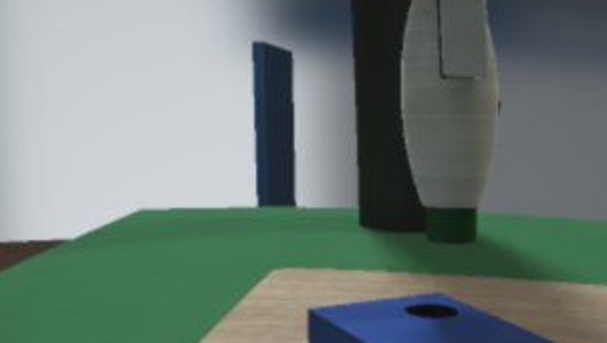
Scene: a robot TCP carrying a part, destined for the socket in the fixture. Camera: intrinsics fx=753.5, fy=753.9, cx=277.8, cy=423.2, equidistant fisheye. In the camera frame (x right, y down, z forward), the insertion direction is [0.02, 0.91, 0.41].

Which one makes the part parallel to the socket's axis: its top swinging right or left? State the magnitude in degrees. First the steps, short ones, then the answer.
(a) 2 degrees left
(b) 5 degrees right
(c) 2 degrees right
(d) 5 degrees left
Tip at (451, 240)
30 mm back along its center line: (450, 137)
If it were straight, that would be at (453, 137)
The difference has a component of 3.4 px left
At about 3.53 px/mm, that's 3.4 / 3.53 = 1.0 mm
Its top leans asin(1.0 / 30) = 2° that way, so its tip points right
Final answer: c

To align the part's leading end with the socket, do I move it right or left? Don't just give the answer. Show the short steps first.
Tip at (451, 240), socket at (431, 310)
Gap along the axis ≈ 20.9 mm
Pushed straight in, it lands at (448, 309)
Its miss has a component of 16.6 px right
Scale that way ≈ 3.36 px/mm
Offset = 16.6 / 3.36 = 4.9 mm
Final answer: left
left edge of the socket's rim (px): (405, 309)
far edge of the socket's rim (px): (432, 303)
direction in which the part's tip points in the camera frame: [0.05, 0.93, 0.37]
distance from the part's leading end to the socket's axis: 5.4 mm
